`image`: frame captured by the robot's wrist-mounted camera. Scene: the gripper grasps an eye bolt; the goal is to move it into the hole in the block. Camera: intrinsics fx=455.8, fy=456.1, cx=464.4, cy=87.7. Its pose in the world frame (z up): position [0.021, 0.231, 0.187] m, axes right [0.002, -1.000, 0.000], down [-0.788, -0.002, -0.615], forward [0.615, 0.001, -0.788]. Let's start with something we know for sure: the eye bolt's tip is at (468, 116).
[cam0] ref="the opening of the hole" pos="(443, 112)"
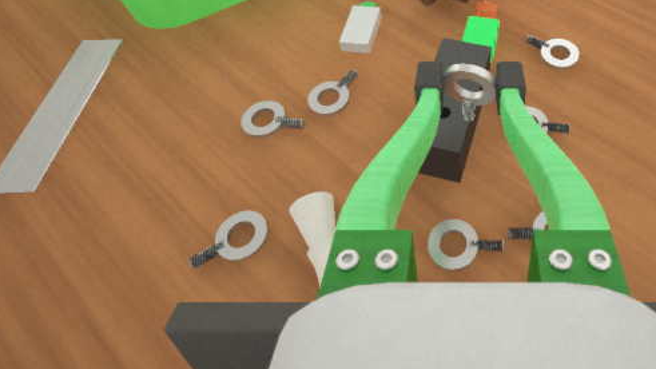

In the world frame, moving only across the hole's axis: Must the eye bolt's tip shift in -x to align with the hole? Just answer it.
no
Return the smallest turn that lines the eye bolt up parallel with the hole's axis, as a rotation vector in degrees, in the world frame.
[-1, 1, 0]
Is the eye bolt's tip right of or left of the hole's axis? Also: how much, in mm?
10.0 mm right
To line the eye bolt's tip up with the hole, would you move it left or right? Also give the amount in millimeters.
10.0 mm left
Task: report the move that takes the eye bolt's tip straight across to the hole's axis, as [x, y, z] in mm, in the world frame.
[10.0, 10.4, 0.0]
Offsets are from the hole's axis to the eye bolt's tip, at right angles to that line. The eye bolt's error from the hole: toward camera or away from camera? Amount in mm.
Toward camera, 10.4 mm.
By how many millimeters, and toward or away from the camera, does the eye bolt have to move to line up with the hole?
10.4 mm away from the camera.
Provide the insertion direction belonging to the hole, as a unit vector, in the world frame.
[0.00, 0.00, -1.00]
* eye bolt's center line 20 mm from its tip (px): (469, 85)
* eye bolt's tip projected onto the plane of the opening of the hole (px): (468, 132)
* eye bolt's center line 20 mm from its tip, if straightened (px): (468, 84)
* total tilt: 2°
